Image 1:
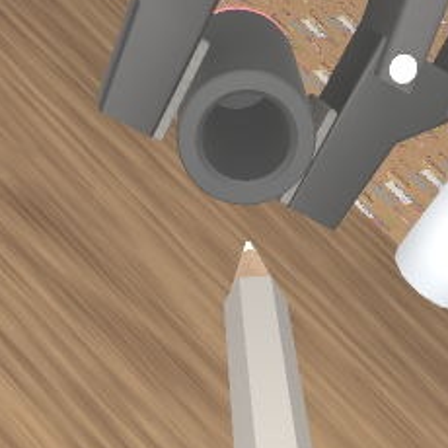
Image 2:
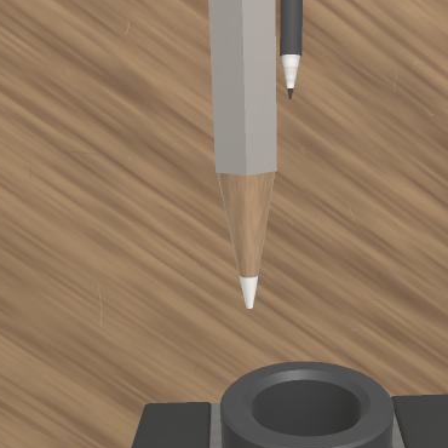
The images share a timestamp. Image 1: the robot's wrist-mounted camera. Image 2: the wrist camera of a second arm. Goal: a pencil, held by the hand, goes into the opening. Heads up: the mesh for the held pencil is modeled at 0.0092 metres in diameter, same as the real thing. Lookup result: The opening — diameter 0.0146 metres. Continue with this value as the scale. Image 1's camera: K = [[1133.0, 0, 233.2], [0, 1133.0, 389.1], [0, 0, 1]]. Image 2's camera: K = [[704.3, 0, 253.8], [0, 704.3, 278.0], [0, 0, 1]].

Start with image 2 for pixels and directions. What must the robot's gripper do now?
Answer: Shift the pencil 8 mm right and 12 mm toward the camera. Then slide it straight in.
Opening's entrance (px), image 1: (246, 140)
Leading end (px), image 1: (248, 244)
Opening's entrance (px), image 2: (306, 400)
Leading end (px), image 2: (249, 307)
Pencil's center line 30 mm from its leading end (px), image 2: (244, 92)
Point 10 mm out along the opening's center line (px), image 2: (306, 330)
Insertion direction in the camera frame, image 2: [0.02, 0.93, 0.36]
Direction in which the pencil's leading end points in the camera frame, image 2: [0.02, 0.93, 0.36]
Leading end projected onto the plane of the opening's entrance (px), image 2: (250, 356)
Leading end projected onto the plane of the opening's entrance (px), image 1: (245, 224)
